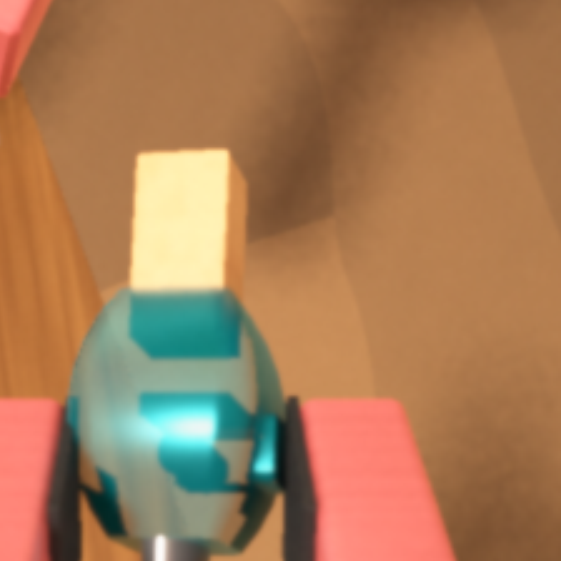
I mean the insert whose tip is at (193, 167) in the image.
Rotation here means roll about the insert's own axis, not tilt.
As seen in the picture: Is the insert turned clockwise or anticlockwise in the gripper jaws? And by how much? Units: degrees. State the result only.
anticlockwise, 14 degrees
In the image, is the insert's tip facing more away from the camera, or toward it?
away
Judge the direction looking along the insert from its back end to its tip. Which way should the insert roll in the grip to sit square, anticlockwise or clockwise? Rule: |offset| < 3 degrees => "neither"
clockwise
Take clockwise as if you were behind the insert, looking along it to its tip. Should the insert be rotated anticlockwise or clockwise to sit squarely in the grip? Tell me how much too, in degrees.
clockwise, 14 degrees
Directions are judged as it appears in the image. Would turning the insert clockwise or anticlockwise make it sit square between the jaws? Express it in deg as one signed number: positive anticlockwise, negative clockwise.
-14
